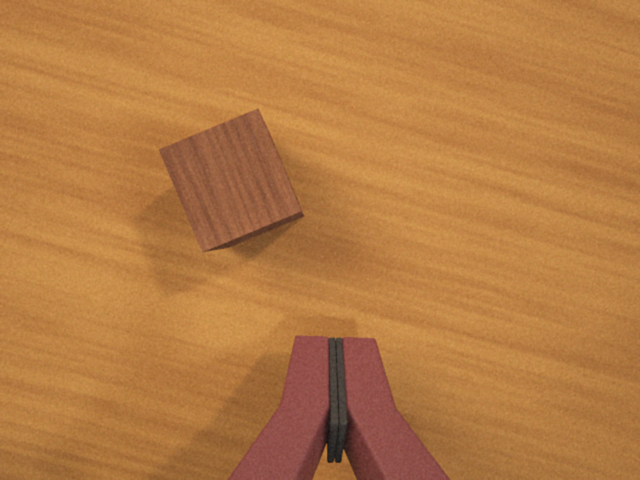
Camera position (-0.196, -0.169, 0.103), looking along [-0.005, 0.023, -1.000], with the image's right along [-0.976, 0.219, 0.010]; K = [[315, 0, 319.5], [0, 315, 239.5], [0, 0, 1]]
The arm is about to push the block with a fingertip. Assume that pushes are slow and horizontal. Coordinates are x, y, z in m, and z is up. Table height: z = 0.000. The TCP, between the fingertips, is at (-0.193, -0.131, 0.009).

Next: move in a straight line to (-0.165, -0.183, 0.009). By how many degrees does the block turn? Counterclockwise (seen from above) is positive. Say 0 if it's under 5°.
-29

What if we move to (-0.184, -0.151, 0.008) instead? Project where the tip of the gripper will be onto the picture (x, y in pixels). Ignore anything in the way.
(292, 300)
